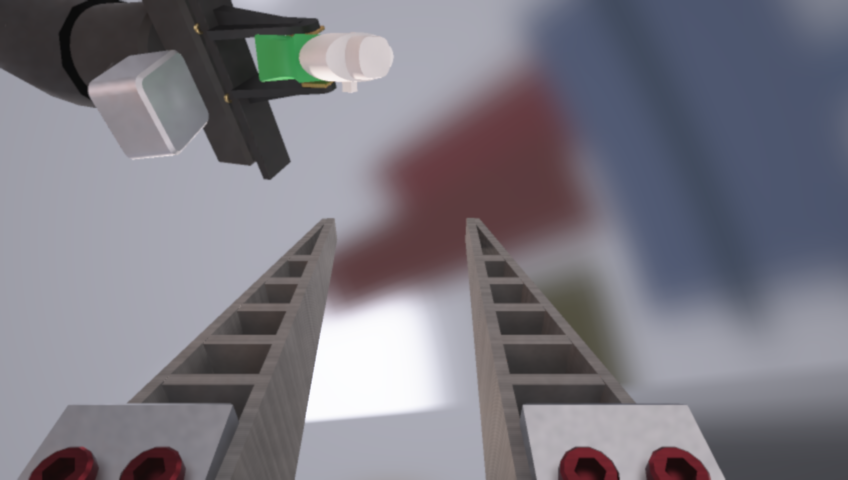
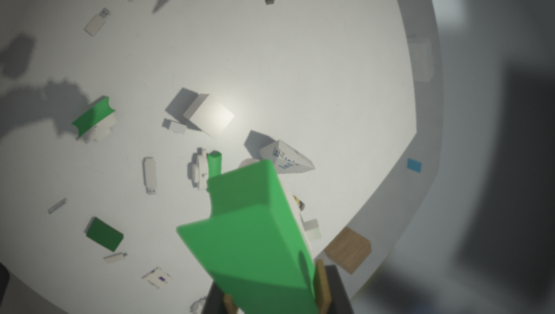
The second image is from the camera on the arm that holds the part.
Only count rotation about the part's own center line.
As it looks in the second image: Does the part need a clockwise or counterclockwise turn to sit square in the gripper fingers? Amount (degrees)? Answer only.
clockwise, 20°

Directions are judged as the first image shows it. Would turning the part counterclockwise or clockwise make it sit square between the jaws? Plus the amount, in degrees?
counterclockwise, 20°

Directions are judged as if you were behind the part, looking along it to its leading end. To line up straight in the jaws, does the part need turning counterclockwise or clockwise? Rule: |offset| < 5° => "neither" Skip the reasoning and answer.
clockwise
